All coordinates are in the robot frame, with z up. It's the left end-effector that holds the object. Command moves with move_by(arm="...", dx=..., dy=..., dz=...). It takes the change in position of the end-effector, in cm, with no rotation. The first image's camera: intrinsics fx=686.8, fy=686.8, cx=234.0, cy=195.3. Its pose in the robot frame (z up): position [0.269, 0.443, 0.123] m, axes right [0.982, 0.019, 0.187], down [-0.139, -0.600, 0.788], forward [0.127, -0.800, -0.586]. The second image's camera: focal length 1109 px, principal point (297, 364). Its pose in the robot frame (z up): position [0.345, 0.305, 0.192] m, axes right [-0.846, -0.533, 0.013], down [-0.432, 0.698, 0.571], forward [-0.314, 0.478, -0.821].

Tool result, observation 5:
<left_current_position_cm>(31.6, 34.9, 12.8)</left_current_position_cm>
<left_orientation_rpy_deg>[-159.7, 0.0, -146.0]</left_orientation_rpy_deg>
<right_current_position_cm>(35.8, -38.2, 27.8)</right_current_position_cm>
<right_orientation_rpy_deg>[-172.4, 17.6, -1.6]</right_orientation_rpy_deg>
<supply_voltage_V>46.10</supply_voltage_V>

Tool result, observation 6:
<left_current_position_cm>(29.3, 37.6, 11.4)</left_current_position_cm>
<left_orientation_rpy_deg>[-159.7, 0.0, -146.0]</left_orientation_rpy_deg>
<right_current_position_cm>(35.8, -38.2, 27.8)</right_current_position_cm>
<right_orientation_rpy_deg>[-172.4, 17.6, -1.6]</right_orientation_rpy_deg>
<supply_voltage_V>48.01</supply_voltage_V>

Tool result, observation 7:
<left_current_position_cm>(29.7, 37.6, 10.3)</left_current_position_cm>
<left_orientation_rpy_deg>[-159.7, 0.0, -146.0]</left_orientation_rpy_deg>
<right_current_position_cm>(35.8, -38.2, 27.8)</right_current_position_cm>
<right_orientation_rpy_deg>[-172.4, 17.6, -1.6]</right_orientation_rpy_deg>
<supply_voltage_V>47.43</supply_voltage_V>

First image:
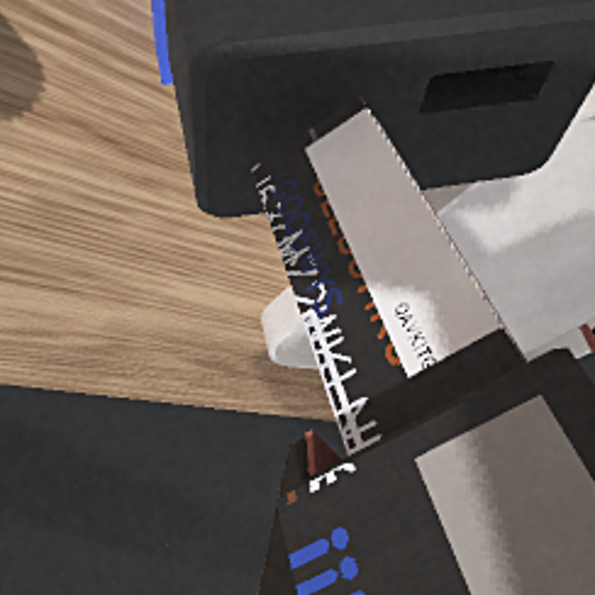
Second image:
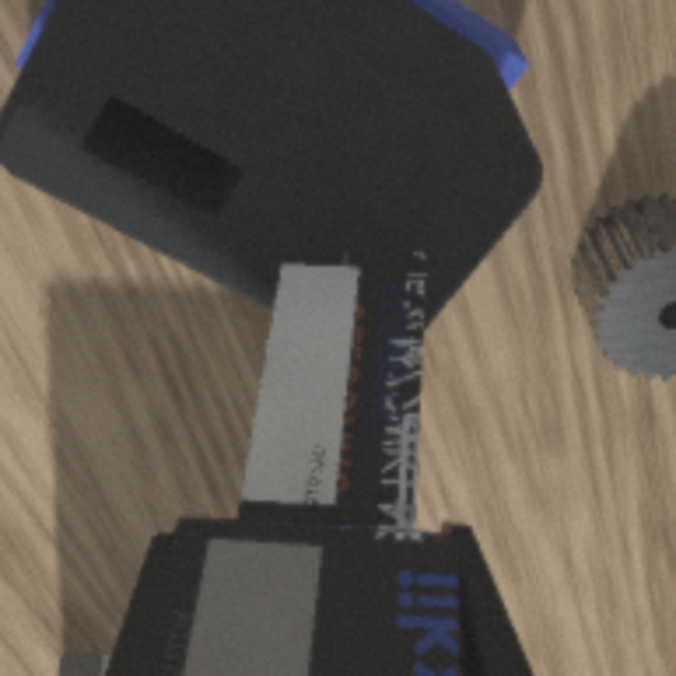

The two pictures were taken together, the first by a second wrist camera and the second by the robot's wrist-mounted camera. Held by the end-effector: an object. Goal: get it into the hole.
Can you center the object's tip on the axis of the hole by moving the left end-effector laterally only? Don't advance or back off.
move_by(arm="left", dx=2.9, dy=0.2, dz=0.0)
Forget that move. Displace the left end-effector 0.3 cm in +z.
move_by(arm="left", dx=0.0, dy=0.0, dz=0.3)
